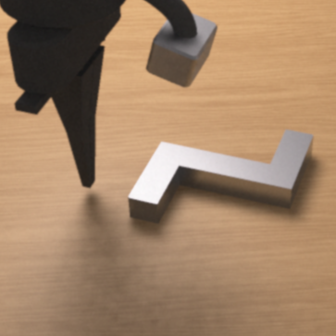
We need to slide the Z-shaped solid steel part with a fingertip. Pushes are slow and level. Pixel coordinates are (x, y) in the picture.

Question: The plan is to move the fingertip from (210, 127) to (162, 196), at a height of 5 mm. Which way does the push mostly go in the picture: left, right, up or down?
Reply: down

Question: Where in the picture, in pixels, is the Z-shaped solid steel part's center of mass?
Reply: (224, 174)

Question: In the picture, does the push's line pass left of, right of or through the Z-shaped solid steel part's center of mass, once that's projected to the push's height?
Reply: Left of it

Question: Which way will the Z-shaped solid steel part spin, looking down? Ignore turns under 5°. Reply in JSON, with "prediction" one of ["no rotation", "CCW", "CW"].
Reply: {"prediction": "CCW"}
